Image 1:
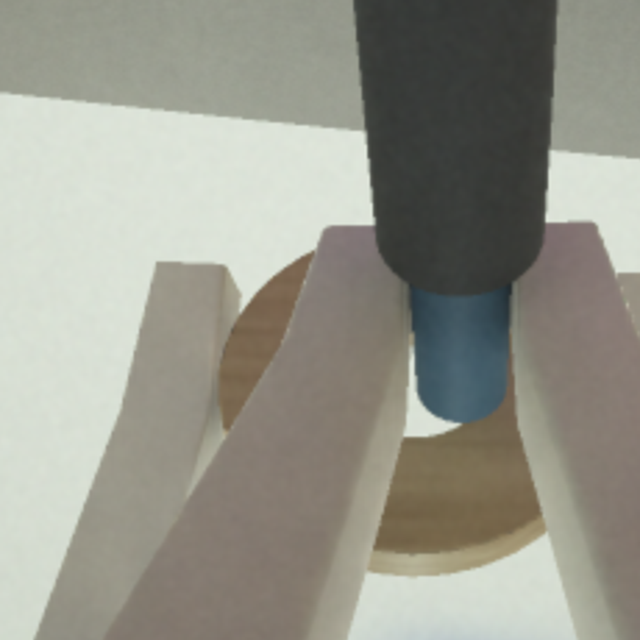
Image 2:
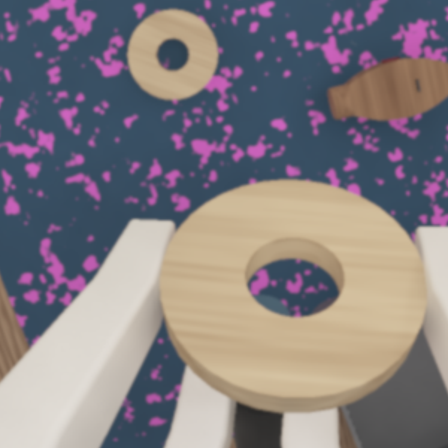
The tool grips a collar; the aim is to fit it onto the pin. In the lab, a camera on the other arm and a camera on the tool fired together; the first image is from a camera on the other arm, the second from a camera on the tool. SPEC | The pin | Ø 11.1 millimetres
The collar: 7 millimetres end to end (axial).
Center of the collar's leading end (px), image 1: (415, 374)
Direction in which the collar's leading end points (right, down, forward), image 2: [-0.01, 0.74, 0.67]
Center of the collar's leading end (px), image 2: (292, 295)
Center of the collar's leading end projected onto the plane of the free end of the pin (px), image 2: (292, 304)
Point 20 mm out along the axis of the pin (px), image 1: (462, 464)
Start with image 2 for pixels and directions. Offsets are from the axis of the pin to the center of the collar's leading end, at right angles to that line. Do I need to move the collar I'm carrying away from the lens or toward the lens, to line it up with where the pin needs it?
I need to move it toward the lens.
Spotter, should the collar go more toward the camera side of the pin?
Yes
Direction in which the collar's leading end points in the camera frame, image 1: [-0.02, -0.74, -0.67]
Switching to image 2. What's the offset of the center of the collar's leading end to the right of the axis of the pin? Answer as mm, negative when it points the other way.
6.1
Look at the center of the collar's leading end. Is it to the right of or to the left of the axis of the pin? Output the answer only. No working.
Right
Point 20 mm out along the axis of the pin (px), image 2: (258, 254)
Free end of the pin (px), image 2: (261, 318)
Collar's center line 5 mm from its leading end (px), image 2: (294, 280)
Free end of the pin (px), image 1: (461, 384)
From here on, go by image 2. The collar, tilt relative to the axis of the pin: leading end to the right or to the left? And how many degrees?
Left, 3°
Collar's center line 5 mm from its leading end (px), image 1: (415, 395)
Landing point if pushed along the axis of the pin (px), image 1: (414, 360)
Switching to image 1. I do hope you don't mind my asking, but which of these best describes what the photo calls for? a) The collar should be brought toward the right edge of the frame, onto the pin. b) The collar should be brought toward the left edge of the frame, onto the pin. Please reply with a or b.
a
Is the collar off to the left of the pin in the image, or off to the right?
It's off to the left.
